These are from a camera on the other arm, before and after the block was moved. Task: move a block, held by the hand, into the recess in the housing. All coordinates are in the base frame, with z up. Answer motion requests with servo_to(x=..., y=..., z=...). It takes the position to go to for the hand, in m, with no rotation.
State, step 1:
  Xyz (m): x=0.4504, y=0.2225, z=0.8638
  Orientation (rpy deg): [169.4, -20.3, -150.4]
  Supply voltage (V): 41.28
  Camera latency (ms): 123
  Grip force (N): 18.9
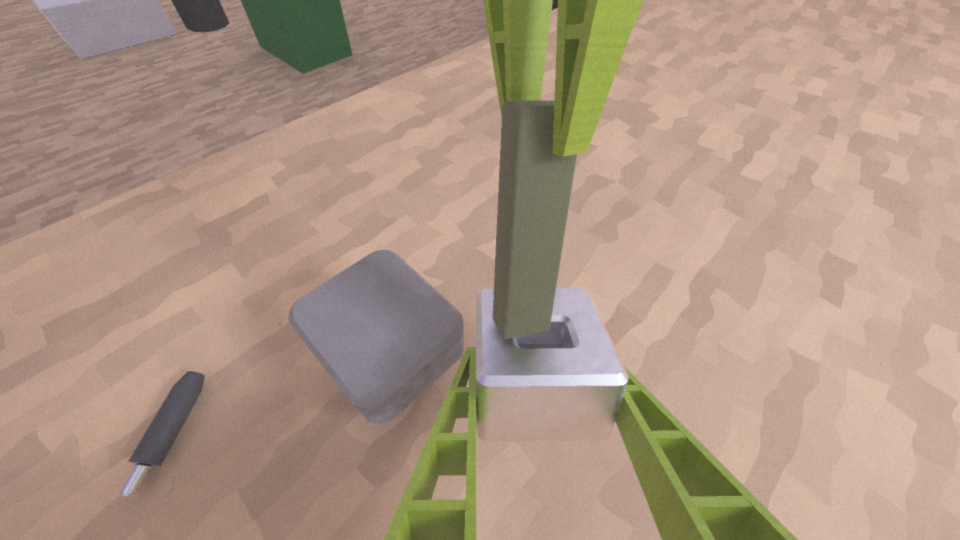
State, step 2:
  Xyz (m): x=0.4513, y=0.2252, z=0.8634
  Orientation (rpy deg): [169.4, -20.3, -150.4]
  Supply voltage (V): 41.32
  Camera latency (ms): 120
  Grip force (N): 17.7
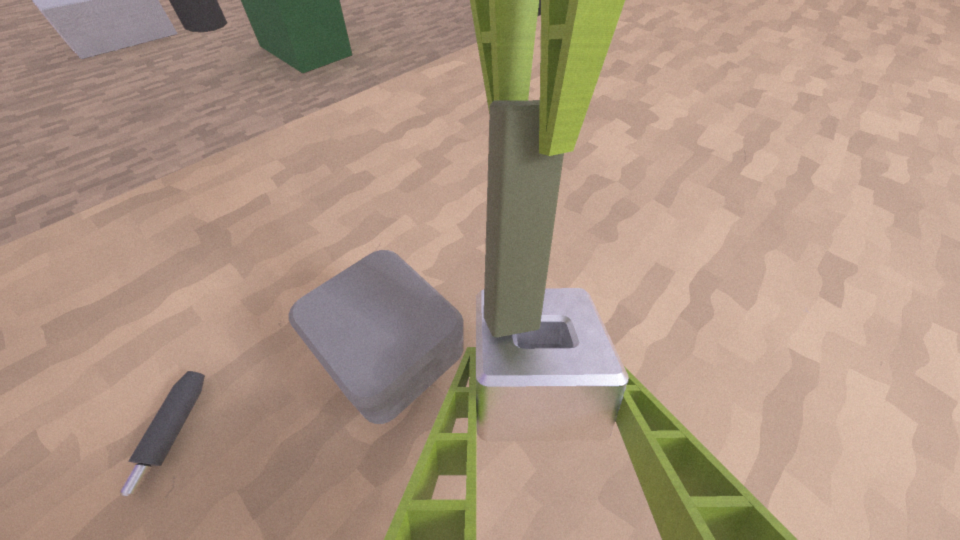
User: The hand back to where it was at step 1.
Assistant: servo_to(x=0.4504, y=0.2225, z=0.8638)

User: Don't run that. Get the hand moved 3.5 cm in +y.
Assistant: servo_to(x=0.4513, y=0.2602, z=0.8634)
